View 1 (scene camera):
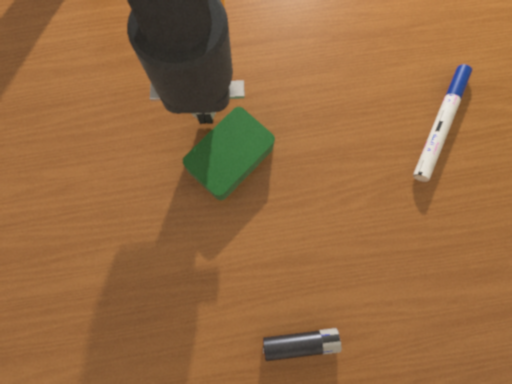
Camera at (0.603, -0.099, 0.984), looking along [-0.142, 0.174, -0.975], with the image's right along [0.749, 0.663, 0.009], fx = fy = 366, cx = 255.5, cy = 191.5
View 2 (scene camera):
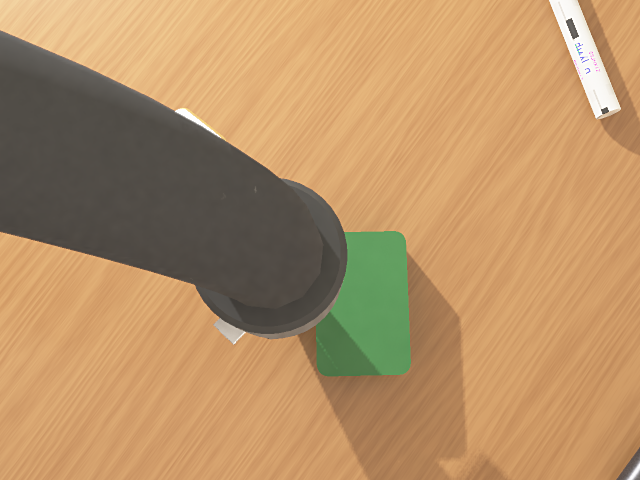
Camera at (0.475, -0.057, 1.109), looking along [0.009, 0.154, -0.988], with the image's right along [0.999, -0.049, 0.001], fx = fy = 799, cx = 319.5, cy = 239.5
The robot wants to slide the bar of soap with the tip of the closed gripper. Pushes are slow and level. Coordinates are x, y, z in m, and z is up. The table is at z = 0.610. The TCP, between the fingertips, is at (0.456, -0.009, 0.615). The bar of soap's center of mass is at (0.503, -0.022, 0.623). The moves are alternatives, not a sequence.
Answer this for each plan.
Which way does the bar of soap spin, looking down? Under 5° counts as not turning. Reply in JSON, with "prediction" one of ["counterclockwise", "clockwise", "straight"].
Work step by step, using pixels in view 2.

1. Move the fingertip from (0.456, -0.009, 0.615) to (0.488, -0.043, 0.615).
Center of mass: (360, 304)
Path: (284, 288) to (338, 340)
Looking along the push, its line passes 0.025 m right of the center of mass.
Pushing on the right turns it counterclockwise.
Answer: {"prediction": "counterclockwise"}

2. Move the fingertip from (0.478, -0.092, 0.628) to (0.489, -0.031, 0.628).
Center of mass: (360, 304)
Path: (325, 424) to (339, 320)
Looking along the push, its line passes 0.012 m left of the center of mass.
Pushing on the left turns it clockwise.
Answer: {"prediction": "clockwise"}

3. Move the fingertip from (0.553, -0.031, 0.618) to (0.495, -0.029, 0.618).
Center of mass: (360, 304)
Path: (443, 314) to (349, 316)
Looking along the push, its line passes 0.007 m left of the center of mass.
Pushing on the left turns it clockwise.
Answer: {"prediction": "clockwise"}

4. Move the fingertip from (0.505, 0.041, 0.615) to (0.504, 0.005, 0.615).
Center of mass: (360, 304)
Path: (357, 205) to (359, 261)
The line of the push goes through the center of mass.
That leaves almost no lever to turn it.
Answer: {"prediction": "straight"}

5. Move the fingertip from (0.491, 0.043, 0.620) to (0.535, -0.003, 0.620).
Center of mass: (360, 304)
Path: (336, 201) to (410, 271)
Looking along the push, its line passes 0.037 m left of the center of mass.
Pushing on the left turns it clockwise.
Answer: {"prediction": "clockwise"}
